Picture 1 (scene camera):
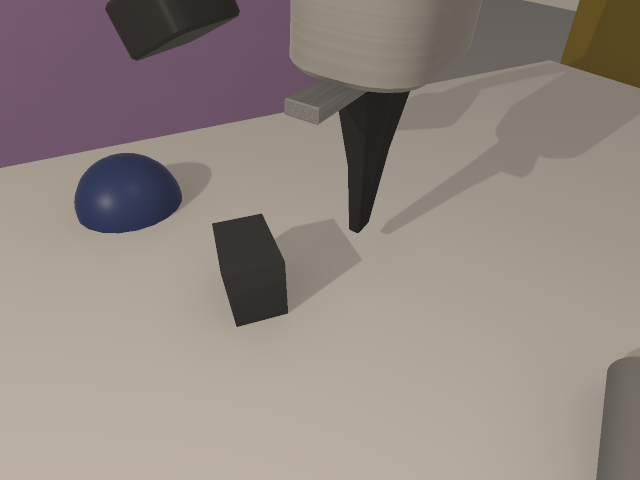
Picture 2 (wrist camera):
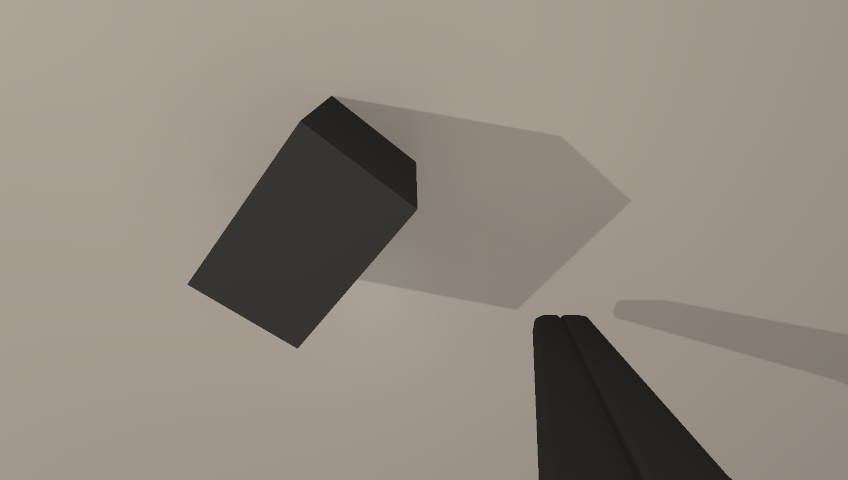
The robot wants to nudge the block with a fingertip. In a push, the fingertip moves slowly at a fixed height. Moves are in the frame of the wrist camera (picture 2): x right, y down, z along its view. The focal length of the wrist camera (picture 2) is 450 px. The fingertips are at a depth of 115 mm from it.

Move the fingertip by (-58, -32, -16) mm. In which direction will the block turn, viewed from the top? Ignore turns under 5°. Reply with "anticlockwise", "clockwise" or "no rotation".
anticlockwise

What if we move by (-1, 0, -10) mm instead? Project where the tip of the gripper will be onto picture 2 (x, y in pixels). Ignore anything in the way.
(567, 330)

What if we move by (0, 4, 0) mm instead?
(559, 337)

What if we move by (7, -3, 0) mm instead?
(587, 312)
